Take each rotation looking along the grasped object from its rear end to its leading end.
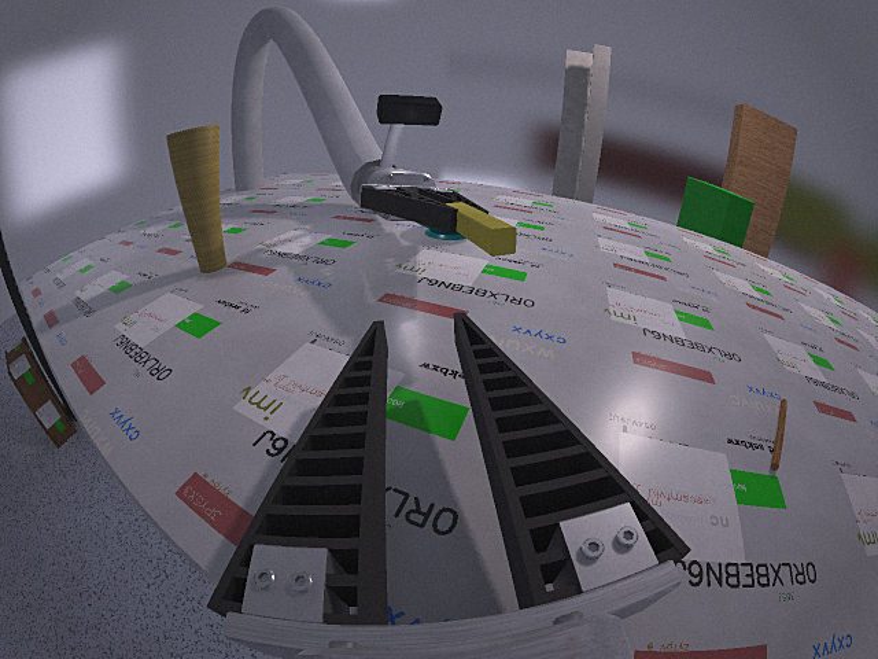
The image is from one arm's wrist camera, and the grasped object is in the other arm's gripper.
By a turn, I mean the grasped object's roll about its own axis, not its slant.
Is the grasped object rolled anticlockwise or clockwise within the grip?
Clockwise
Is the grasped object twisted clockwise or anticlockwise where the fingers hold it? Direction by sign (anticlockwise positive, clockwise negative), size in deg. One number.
-9.7
